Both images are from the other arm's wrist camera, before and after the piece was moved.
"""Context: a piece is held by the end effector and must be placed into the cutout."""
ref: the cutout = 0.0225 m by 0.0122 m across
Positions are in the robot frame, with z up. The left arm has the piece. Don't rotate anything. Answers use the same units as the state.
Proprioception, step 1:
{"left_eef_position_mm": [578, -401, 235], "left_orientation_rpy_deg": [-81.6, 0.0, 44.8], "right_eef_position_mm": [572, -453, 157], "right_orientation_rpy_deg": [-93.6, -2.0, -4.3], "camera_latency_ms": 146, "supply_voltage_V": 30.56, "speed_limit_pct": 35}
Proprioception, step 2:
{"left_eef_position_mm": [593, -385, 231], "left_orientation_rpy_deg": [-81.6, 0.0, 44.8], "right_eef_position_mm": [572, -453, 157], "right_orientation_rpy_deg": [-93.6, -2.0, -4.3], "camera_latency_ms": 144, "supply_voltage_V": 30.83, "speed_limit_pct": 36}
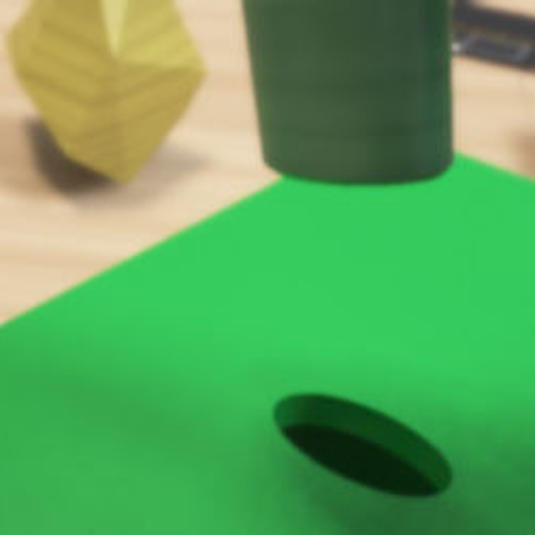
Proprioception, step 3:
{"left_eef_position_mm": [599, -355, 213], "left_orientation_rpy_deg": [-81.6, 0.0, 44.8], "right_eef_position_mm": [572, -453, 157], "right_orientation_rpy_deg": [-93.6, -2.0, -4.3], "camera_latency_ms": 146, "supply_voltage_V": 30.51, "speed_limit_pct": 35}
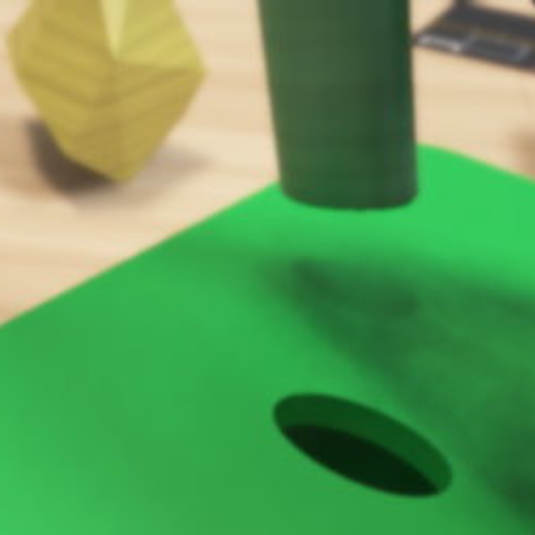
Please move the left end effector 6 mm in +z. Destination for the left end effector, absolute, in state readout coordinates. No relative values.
[599, -355, 219]
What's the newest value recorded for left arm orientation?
[-81.6, 0.0, 44.8]
